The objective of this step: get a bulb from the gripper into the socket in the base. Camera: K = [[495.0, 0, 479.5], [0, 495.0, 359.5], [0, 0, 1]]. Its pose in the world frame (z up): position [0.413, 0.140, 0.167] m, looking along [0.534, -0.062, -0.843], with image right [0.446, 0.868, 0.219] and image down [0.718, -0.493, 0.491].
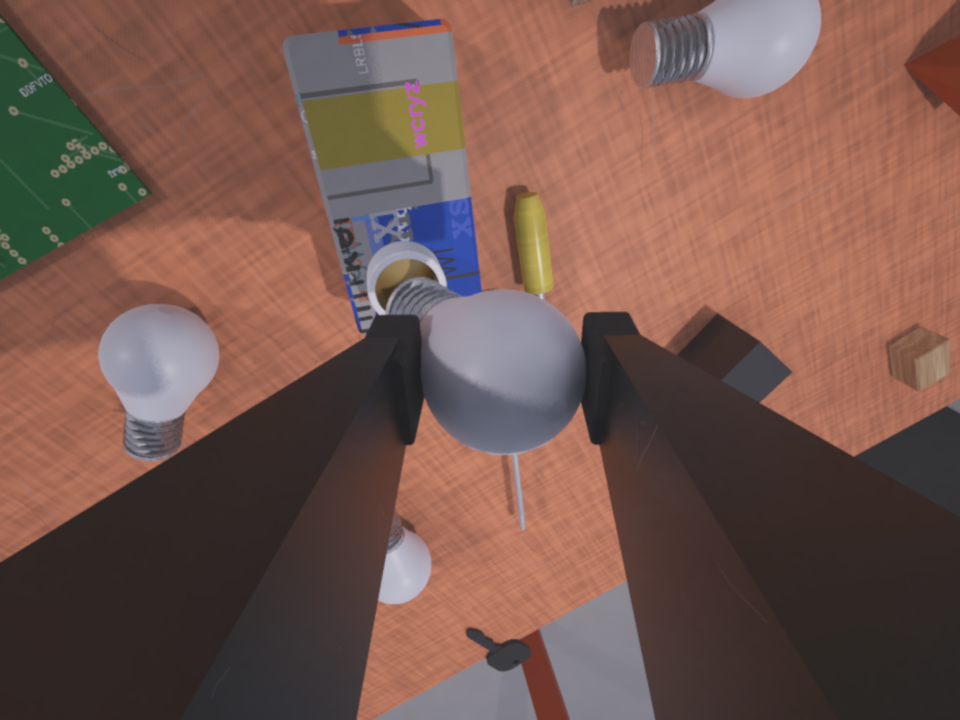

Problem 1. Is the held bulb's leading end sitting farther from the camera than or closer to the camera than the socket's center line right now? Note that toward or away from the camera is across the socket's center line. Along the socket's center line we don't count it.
Closer
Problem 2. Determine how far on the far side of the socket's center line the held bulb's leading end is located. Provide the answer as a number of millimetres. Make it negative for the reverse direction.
-3.4
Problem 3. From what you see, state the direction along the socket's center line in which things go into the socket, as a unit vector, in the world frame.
[0.00, 0.00, -1.00]
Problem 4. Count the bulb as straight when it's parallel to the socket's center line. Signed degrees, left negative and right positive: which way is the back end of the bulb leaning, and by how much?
+20.9°
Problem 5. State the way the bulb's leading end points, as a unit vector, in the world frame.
[-0.15, -0.33, -0.93]
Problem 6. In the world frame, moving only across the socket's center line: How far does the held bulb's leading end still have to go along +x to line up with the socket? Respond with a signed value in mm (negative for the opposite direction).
3.0
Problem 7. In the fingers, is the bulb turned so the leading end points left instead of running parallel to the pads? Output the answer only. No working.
Yes
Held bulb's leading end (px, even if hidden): (415, 308)
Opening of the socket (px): (408, 290)
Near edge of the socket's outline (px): (399, 259)
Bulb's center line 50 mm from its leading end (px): (549, 405)
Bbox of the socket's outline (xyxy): [375, 258, 440, 319]
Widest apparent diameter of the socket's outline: 65 px
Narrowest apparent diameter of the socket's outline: 60 px
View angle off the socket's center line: 22.3°
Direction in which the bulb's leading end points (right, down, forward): [-0.55, -0.41, 0.73]
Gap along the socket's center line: 20.9 mm
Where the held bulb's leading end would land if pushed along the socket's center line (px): (407, 278)
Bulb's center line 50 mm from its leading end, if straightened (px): (449, 435)
